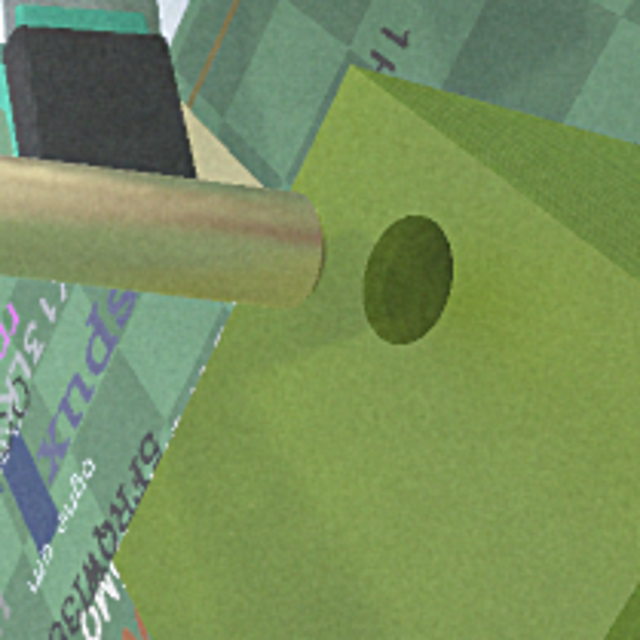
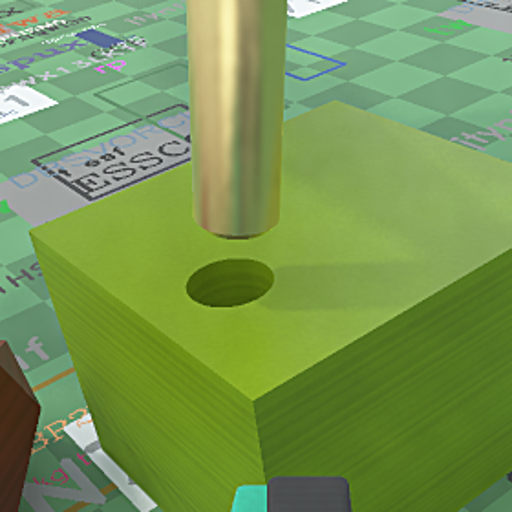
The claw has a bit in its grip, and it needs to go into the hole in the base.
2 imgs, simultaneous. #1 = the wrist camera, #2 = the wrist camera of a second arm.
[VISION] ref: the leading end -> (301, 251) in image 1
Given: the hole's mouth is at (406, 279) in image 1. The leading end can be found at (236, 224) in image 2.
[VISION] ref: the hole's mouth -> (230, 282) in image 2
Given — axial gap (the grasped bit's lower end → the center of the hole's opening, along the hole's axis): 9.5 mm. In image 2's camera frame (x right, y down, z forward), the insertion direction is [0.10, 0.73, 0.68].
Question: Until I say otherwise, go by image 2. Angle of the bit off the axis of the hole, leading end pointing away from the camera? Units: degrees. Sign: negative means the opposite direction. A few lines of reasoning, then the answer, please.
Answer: If it were straight, the bit would be seen about 62° from end-on
It's seen about 65° from end-on
Its tail end leans 65 - 62 = 3° further from the camera, so its leading end points nearer to the camera
Final answer: -3
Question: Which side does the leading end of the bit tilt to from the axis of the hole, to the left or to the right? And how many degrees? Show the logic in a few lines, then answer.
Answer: Leading end at (236, 224)
20 mm back along its center line: (236, 60)
If it were straight, that would be at (213, 64)
The difference has a component of 24.1 px to the right
At about 8.8 px/mm, that's 24.1 / 8.8 = 2.7 mm
Its tail end leans asin(2.7 / 20) = 8° that way, so its leading end points to the left
Final answer: left, 8 deg
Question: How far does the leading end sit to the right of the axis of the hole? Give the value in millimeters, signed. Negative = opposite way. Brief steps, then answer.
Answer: Leading end at (236, 224), hole at (230, 282)
Gap along the axis ≈ 9.5 mm
Pushed straight in, it lands at (245, 286)
Its miss has a component of 14.9 px to the right
Scale that way ≈ 7.25 px/mm
Offset = 14.9 / 7.25 = 2.1 mm
Final answer: 2.1
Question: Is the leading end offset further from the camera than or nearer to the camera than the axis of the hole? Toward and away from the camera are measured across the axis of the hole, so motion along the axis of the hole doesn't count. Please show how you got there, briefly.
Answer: Image 2: leading end at (236, 224), hole at (230, 282)
Image 1: leading end at (301, 251), hole at (406, 279)
Let g be the gap along the axis, d the offset away from image 2's camera, and s the offset to the right in image 2
s ≈ 2.1 mm
In image 2 it looks 7.1 mm out along the axis: 0.85 g + 0.53 d - 0.01 s = 7.1
In image 1 it looks 9.2 mm out along the axis: 0.8 g - 0.36 d + 0.48 s = 9.2
Solving: g = 9.5 mm, d = -1.7 mm
Final answer: nearer
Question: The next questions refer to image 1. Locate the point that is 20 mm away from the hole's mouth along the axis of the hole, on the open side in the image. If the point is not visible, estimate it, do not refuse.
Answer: (217, 232)
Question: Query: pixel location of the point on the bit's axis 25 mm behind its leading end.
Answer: (47, 220)
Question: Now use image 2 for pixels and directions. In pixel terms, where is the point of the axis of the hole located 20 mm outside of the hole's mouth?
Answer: (207, 142)
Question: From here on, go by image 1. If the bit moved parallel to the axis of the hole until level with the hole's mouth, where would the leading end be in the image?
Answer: (388, 273)
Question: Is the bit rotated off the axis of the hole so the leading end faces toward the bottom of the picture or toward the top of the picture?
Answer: up
